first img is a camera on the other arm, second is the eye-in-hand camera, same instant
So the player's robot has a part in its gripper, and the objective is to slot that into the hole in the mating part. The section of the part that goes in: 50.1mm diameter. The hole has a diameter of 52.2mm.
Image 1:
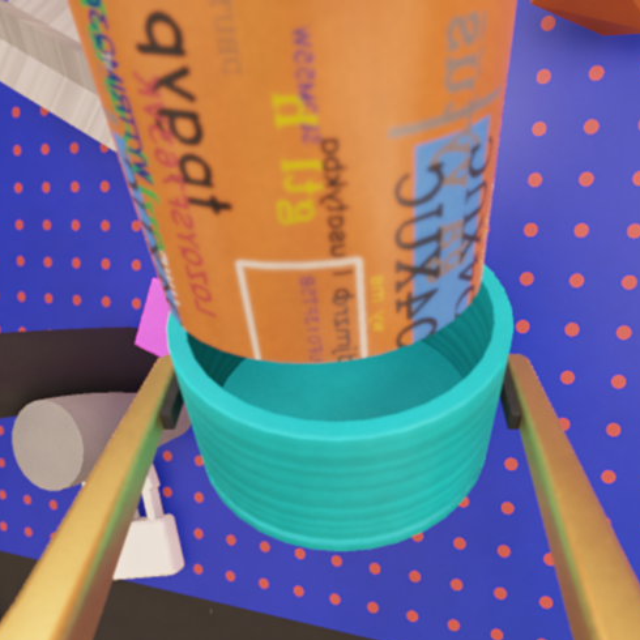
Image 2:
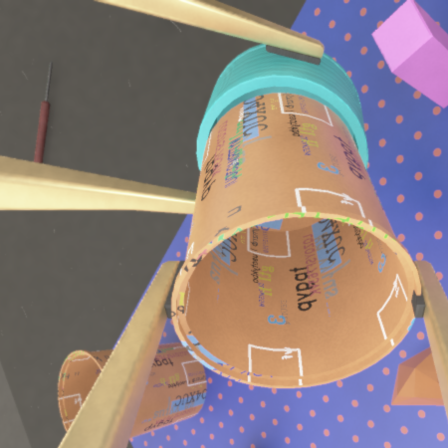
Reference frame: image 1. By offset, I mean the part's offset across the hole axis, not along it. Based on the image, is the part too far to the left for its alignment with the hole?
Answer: Yes
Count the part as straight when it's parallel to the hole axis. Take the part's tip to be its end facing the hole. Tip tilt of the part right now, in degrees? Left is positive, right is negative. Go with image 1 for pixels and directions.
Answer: -2.0°
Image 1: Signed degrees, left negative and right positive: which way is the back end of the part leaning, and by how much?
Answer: -2.0°
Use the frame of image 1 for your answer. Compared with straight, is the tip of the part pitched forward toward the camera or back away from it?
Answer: The tip is pitched forward toward the camera.
